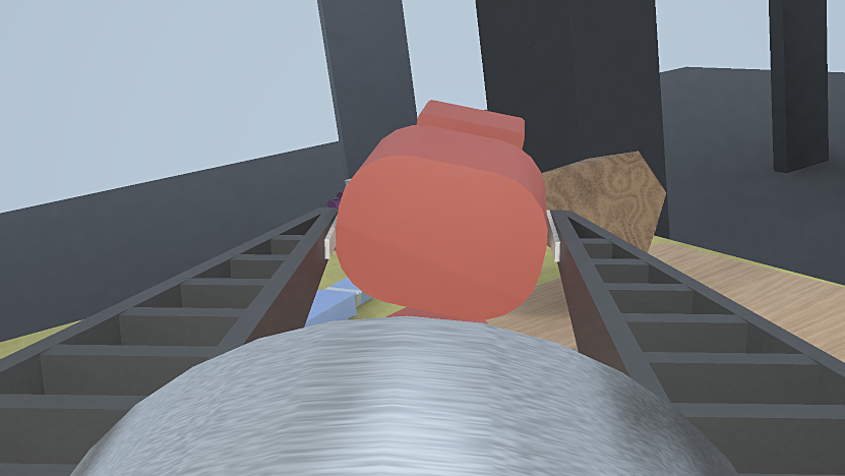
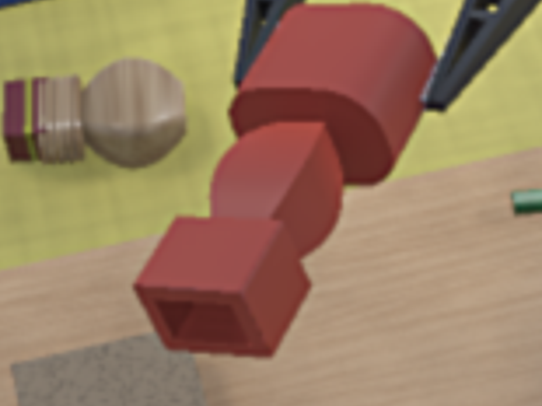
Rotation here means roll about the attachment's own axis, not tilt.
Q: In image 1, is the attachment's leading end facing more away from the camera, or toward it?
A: away
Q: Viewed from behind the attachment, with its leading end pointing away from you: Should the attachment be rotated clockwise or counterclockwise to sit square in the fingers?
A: counterclockwise
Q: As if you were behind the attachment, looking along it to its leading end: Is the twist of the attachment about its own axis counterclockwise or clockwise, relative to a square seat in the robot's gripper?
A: clockwise
